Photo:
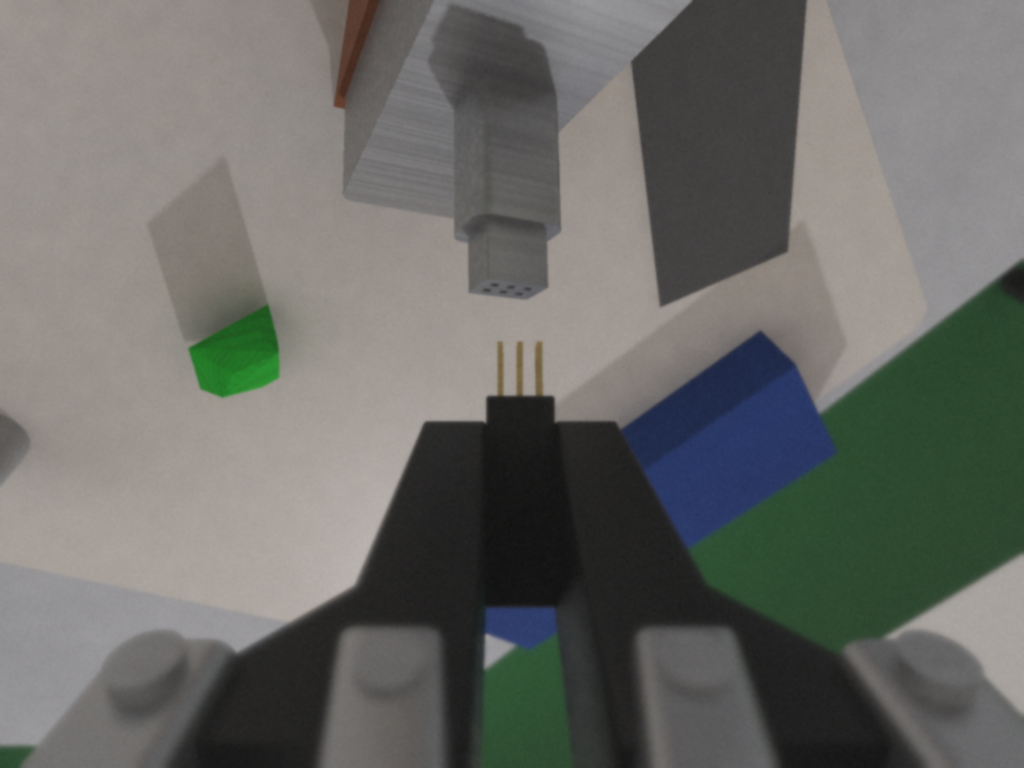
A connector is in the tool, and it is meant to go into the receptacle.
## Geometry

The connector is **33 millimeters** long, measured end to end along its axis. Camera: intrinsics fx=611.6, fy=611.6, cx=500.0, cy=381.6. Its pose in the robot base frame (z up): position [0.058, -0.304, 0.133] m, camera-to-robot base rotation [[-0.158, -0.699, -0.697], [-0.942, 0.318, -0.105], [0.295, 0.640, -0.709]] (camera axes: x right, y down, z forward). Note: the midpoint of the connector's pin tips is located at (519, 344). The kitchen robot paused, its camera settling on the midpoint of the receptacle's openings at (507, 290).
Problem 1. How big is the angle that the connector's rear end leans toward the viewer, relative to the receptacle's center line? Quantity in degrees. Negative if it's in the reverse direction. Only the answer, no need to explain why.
1

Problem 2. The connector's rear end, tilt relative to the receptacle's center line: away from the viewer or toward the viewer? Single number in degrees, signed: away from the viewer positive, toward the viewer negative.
-1

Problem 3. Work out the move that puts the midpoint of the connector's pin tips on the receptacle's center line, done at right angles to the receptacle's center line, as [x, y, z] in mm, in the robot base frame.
[-2.5, 1.1, -2.5]

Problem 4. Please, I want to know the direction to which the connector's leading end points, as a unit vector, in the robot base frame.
[0.57, -0.33, -0.75]

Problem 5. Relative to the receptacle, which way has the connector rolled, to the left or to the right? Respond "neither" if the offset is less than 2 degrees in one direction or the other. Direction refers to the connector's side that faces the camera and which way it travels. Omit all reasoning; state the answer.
Left

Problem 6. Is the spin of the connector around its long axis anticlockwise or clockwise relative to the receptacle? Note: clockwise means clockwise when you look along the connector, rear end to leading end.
Anticlockwise

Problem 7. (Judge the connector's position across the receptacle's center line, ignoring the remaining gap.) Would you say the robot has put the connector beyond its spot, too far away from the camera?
No

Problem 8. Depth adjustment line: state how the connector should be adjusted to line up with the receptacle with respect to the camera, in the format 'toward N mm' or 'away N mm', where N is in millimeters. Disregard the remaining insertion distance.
away 3 mm

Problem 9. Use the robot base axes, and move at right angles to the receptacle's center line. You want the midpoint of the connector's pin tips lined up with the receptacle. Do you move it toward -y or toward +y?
+y

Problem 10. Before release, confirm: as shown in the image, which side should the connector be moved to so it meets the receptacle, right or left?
Left

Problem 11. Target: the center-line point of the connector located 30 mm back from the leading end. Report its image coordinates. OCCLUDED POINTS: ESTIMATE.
(520, 579)

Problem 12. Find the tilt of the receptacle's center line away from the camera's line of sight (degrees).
73 degrees

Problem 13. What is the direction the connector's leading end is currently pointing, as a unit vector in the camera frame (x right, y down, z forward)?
[0.00, -0.99, 0.17]

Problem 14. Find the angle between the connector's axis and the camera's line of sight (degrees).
77 degrees

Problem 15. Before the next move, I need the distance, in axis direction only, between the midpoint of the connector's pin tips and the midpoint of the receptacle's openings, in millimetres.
9 mm

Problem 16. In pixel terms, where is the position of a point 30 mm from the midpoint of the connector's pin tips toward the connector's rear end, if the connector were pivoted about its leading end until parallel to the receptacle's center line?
(523, 578)

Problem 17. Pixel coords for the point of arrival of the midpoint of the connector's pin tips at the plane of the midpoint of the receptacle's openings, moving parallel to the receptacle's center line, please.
(518, 282)
